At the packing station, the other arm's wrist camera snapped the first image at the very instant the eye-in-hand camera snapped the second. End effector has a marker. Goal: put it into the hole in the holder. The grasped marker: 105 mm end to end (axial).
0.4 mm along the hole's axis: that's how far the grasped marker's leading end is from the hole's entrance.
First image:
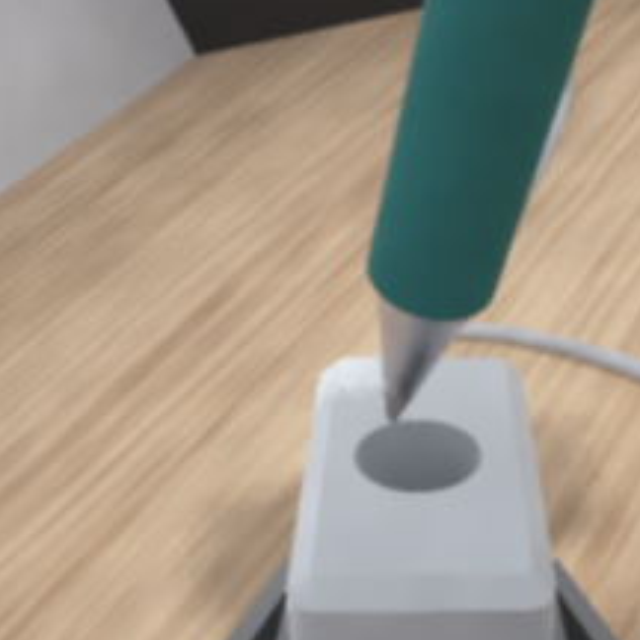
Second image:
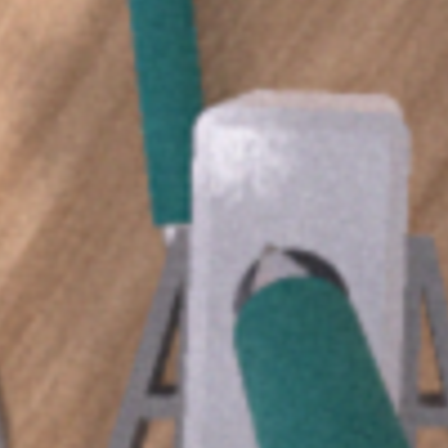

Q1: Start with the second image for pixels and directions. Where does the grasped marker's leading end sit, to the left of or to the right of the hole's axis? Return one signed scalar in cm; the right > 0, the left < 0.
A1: -0.3
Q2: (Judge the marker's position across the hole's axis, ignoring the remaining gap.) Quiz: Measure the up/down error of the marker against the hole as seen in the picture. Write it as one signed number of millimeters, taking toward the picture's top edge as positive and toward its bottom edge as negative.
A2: +7 mm
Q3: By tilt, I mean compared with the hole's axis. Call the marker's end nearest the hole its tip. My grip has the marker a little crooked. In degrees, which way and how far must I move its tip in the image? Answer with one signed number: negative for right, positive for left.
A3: -11°
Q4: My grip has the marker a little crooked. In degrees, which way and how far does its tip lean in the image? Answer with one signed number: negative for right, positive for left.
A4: 11°
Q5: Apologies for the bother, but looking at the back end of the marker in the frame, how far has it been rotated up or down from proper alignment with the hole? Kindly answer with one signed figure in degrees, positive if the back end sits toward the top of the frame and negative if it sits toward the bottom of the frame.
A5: -17°
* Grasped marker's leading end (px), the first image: (391, 417)
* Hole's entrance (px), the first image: (418, 454)
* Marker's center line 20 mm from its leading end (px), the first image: (428, 287)
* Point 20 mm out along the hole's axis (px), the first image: (417, 284)
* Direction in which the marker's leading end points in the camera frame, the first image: [-0.21, 0.71, 0.68]
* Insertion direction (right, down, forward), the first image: [-0.01, 0.89, 0.46]
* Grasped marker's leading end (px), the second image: (268, 248)
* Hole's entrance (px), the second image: (292, 306)
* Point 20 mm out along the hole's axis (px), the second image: (282, 337)
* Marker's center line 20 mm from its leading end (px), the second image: (293, 325)
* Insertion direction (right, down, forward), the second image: [-0.02, -0.04, 1.00]
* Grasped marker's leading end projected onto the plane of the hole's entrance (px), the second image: (269, 247)
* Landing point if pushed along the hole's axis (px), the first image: (392, 419)
